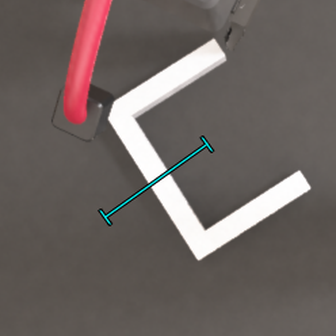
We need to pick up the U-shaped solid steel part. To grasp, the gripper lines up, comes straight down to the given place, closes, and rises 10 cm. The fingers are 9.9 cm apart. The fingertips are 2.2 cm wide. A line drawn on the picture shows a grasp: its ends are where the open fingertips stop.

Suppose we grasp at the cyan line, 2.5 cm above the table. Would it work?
No
